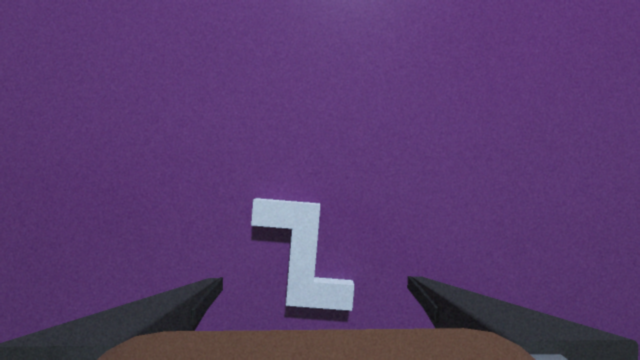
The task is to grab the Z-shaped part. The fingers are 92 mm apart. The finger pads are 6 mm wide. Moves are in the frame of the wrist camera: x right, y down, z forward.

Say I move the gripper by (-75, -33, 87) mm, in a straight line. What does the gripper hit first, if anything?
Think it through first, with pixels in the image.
Path of the gripper's tip: (315, 282) to (223, 203)
Height above the table: 81 mm to -8 mm
After 95 mm, a finger hits the Z-shaped part at (299, 209).
Answer: The Z-shaped part
